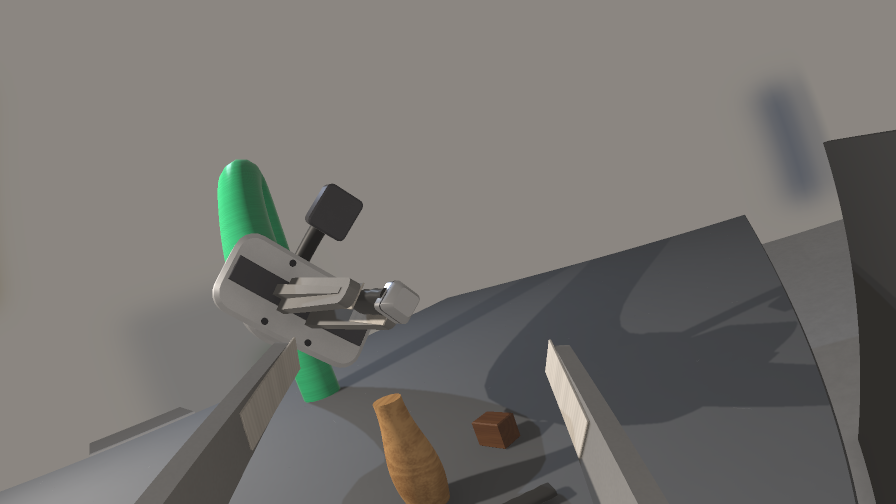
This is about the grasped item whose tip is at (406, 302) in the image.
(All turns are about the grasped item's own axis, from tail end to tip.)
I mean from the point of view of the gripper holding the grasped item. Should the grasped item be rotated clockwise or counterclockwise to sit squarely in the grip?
clockwise

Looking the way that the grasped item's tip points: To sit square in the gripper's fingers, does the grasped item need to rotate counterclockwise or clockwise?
clockwise
